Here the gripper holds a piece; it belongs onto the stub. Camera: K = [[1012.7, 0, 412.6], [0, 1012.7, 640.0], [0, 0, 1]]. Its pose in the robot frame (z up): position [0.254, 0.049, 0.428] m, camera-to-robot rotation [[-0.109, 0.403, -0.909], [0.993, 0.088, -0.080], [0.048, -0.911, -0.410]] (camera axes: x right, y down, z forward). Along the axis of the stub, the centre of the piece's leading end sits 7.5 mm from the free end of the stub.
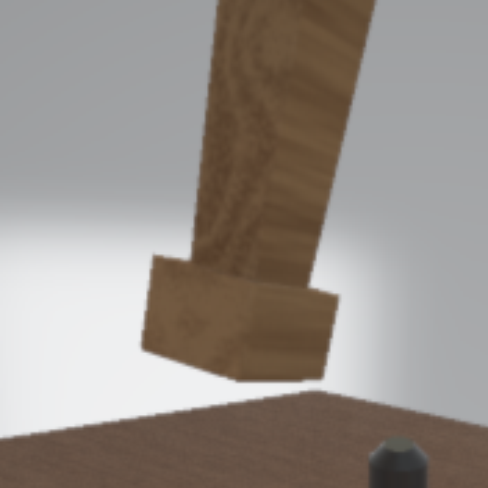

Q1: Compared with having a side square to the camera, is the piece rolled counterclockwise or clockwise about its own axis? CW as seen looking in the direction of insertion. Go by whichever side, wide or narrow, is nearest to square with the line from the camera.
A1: clockwise
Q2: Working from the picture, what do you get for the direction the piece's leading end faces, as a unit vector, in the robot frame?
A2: [0.07, -0.18, -0.98]
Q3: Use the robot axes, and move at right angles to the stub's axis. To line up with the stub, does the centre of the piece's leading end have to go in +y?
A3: yes
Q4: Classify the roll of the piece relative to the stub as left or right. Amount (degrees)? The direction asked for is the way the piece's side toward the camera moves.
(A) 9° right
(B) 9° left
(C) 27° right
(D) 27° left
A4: D
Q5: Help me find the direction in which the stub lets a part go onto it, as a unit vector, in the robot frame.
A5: [-0.01, 0.03, -1.00]
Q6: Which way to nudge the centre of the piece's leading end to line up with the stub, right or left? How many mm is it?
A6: 16.1 mm right
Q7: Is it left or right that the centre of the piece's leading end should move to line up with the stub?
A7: right
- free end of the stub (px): (398,443)
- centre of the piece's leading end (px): (235,366)
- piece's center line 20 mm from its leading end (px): (273,145)
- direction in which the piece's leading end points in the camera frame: [-0.23, 0.91, 0.35]
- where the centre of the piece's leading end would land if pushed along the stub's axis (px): (239,442)
